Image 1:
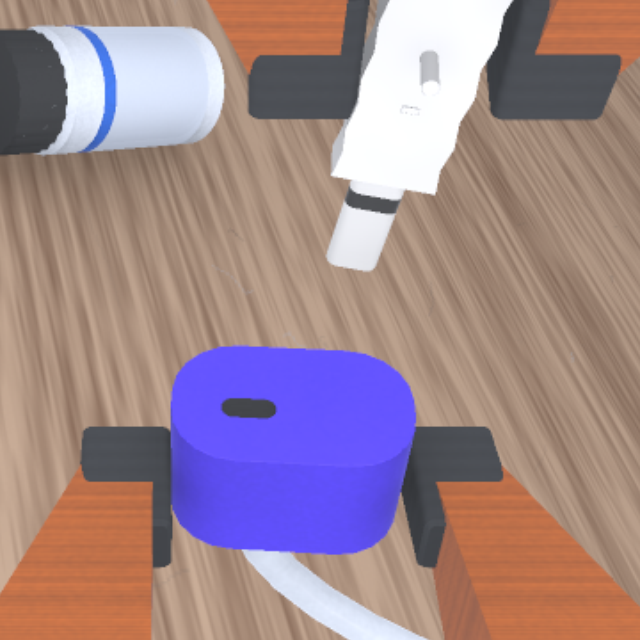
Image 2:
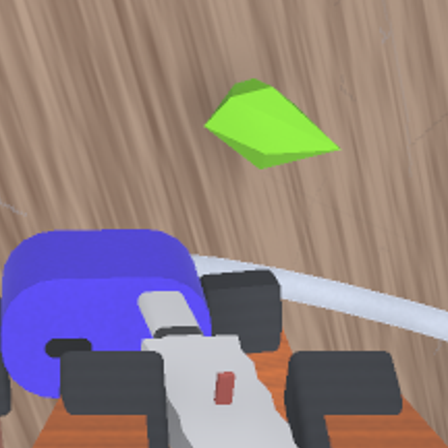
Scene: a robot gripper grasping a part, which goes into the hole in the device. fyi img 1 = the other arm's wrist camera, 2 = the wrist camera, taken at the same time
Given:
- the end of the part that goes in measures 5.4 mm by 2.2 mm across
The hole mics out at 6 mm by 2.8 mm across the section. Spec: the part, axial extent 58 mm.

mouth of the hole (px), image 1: (248, 408)
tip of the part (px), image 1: (350, 261)
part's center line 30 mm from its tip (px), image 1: (436, 19)
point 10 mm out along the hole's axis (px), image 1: (253, 342)
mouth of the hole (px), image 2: (68, 348)
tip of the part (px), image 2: (160, 299)
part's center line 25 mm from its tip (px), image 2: (219, 419)
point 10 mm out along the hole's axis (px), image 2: (71, 386)
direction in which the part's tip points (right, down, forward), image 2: [-0.19, -0.45, 0.87]
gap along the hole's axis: 11 mm
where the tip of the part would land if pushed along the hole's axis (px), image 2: (151, 260)
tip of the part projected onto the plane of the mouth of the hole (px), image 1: (339, 335)

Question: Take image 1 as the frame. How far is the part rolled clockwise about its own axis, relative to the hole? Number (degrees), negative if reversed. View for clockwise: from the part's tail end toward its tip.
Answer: 3

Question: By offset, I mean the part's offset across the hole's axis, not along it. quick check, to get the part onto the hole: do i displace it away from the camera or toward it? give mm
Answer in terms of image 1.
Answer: toward the camera, 13 mm

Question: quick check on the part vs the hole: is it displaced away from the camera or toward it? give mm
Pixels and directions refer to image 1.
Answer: away from the camera, 13 mm

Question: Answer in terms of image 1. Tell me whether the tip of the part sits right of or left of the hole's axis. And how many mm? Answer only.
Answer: right, 9 mm

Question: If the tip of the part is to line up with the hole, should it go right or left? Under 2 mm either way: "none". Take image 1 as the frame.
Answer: left

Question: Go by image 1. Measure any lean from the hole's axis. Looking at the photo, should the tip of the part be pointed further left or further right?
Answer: It should be pointed further right.

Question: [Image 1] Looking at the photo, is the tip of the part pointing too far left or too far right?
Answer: It's pointing too far left.

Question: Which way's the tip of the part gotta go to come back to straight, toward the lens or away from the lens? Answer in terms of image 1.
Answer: Toward

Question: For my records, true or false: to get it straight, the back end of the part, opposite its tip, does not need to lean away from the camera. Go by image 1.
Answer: False

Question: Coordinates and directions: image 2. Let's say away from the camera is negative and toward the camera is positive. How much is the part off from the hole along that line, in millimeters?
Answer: +10 mm

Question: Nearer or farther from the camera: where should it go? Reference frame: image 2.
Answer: farther
